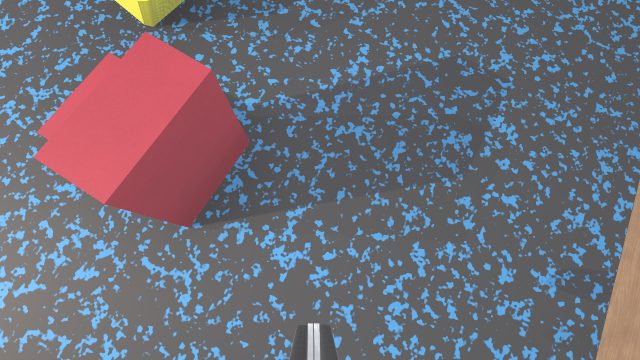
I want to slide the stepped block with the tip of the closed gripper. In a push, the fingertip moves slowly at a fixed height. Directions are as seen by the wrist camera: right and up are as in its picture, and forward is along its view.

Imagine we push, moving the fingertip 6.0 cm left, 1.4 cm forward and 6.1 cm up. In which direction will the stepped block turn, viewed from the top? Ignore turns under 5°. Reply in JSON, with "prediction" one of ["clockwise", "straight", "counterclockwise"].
{"prediction": "straight"}

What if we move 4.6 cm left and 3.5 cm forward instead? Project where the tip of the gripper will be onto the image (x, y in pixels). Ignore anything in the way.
(199, 289)

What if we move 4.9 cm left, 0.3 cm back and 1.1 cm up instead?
(137, 295)

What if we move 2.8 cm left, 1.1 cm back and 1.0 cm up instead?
(204, 310)
